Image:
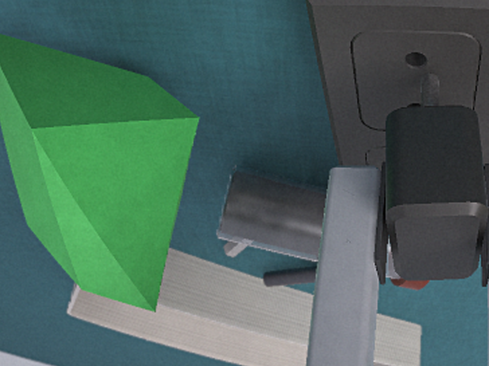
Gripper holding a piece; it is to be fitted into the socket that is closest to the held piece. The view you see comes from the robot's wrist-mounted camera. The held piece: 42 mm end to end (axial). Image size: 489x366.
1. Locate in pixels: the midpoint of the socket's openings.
(415, 86)
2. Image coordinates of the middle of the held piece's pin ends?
(429, 102)
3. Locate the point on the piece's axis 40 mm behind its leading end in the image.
(436, 242)
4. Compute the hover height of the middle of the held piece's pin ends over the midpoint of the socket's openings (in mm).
1.2 mm
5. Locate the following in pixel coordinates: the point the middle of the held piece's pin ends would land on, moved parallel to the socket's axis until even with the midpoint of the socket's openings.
(429, 98)
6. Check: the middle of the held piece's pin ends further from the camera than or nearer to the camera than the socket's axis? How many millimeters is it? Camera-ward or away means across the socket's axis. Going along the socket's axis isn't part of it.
Further, 4.7 mm
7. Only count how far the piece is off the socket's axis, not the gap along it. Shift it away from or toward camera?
Toward
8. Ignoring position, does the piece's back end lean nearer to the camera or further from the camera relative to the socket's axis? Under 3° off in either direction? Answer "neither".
neither
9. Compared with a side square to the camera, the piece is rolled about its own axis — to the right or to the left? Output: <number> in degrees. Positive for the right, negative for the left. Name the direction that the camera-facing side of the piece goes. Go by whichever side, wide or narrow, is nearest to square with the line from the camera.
1
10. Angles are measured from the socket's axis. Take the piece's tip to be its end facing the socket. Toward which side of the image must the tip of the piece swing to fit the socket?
Right
